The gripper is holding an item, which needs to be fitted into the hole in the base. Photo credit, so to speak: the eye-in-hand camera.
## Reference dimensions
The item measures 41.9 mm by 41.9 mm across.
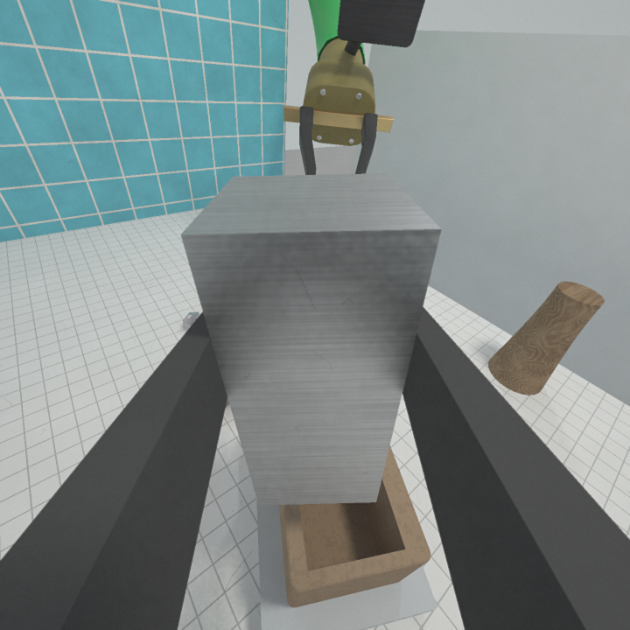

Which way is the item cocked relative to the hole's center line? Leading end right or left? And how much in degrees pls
7 degrees right
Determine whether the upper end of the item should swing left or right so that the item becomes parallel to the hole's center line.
right
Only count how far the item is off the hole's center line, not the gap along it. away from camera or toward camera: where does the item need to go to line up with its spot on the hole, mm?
toward camera, 3 mm
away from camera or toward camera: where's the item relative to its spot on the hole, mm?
away from camera, 3 mm
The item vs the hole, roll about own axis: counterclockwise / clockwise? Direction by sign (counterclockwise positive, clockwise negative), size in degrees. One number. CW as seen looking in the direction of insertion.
-10
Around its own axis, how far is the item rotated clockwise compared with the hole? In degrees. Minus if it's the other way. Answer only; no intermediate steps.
+10
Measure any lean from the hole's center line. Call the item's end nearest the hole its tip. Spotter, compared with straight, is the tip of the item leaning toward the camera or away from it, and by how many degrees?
Toward the camera, 2°
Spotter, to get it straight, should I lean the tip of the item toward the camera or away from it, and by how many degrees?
Away from the camera, 2°
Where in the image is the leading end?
(316, 448)
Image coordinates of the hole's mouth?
(345, 502)
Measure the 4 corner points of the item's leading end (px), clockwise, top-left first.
(270, 406), (360, 404), (376, 502), (258, 505)
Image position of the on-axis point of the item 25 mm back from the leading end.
(315, 410)
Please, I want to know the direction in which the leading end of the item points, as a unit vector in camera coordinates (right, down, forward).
[0.01, 0.81, 0.59]
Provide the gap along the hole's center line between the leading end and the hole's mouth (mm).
33
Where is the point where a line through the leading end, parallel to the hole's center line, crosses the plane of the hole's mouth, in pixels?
(309, 480)
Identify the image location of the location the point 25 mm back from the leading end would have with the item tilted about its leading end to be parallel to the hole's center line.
(322, 415)
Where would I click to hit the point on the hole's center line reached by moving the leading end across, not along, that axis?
(358, 472)
